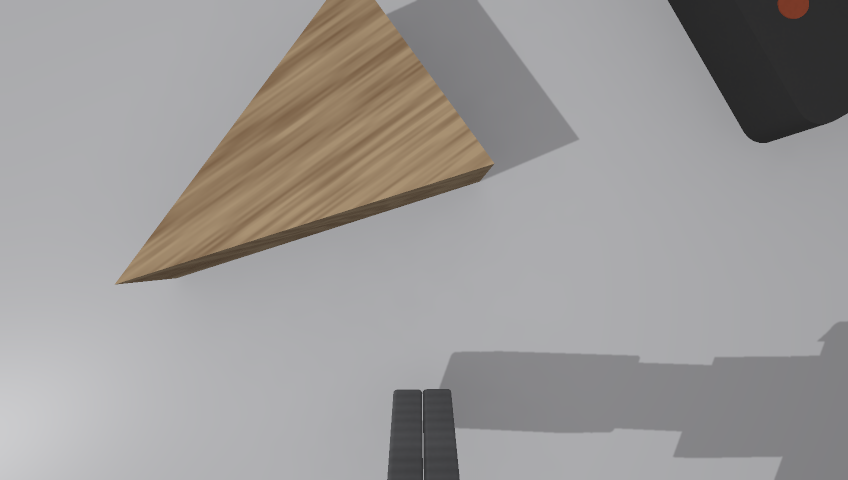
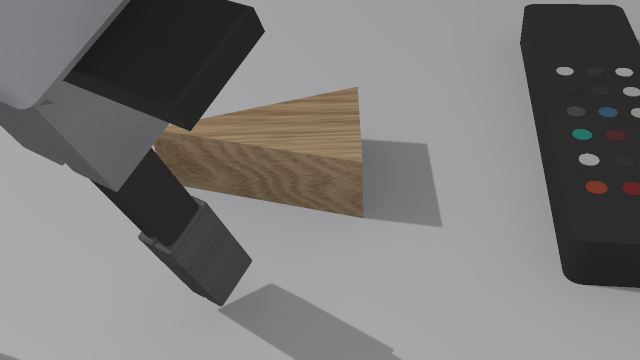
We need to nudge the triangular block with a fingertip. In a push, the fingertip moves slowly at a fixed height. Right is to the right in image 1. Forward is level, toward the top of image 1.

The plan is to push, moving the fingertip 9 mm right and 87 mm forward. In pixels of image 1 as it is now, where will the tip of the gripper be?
(457, 59)

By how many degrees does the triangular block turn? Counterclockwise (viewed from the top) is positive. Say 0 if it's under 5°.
45

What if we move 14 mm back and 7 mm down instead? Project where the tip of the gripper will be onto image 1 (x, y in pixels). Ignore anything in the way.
(422, 467)
